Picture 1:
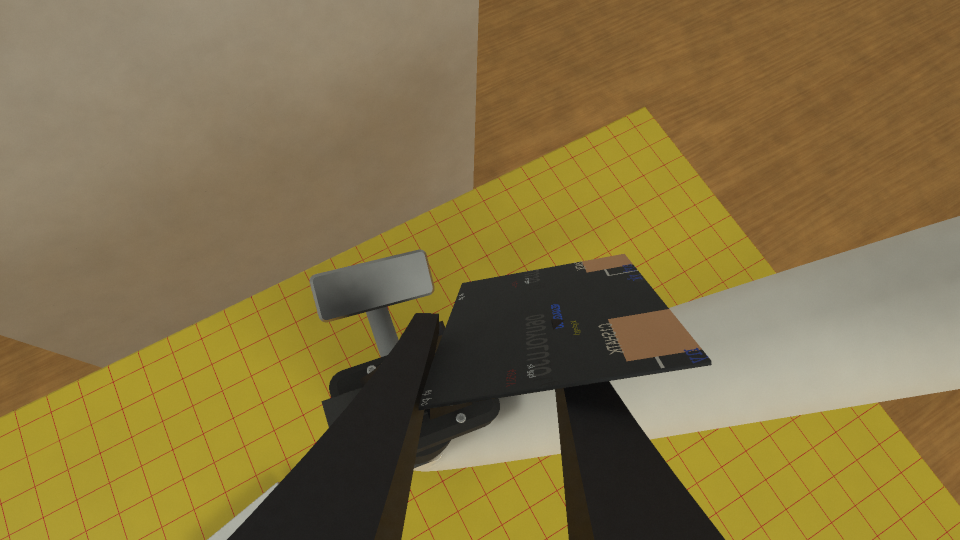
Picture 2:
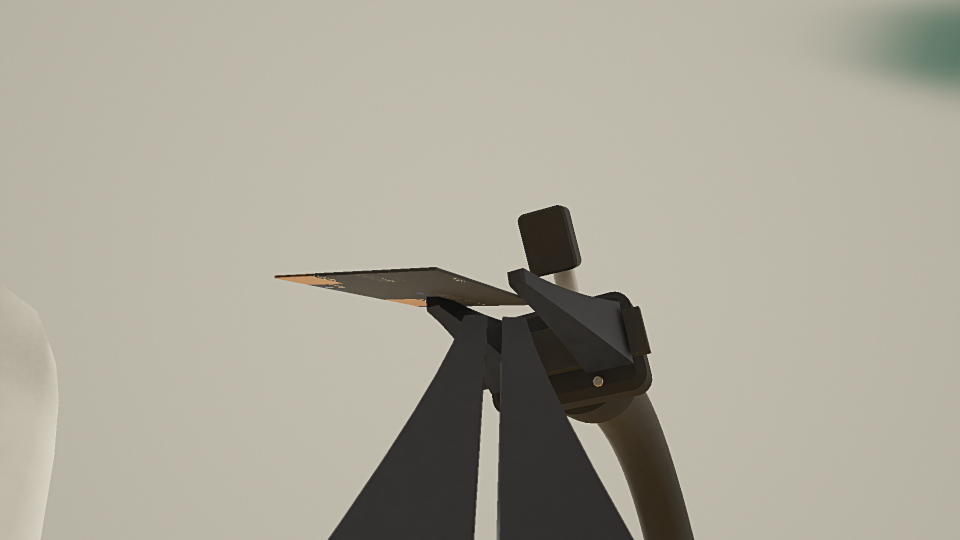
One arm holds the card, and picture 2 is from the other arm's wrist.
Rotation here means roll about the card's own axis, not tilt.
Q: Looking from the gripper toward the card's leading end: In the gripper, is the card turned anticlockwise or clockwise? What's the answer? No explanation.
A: Anticlockwise
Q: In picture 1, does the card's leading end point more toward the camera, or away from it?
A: Away
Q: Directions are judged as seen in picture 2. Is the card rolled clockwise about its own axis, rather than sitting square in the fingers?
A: Yes
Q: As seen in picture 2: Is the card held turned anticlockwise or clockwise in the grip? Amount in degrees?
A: Clockwise, 14 degrees
